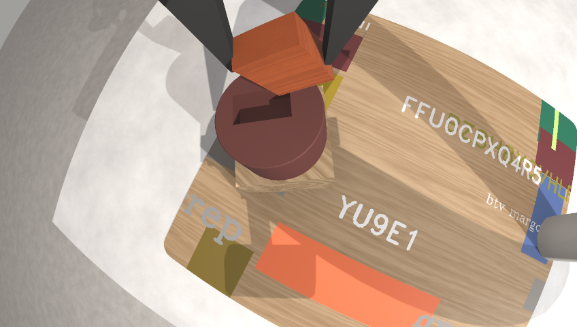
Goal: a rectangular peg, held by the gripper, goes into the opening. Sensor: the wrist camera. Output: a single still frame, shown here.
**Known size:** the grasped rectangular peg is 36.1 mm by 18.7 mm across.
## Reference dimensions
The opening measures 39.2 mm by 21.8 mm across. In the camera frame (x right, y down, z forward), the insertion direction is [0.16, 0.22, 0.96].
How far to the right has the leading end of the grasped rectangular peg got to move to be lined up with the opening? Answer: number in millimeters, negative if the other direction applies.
-32.1
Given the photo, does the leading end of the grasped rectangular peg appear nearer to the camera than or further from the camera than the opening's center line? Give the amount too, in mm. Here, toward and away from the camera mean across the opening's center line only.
further, 0.9 mm
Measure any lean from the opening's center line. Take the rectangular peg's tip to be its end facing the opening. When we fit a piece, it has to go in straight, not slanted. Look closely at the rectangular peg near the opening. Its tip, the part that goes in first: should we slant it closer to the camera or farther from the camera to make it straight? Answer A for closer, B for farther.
A
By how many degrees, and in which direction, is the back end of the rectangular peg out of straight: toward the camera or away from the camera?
2°, toward the camera
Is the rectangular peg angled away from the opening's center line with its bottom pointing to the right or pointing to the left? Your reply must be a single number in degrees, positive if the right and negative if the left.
20
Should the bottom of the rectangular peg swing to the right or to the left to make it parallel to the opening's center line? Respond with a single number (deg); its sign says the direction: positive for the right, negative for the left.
-20
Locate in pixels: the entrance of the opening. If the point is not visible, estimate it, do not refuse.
(260, 105)
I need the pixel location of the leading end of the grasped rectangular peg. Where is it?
(303, 73)
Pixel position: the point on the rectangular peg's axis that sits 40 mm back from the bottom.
(269, 46)
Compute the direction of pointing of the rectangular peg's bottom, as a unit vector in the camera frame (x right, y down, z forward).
[0.46, 0.06, 0.89]
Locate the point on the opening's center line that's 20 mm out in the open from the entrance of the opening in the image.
(252, 91)
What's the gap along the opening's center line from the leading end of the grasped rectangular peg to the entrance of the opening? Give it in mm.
15.7 mm
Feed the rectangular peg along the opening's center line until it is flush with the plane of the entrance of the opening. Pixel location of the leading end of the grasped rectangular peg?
(306, 86)
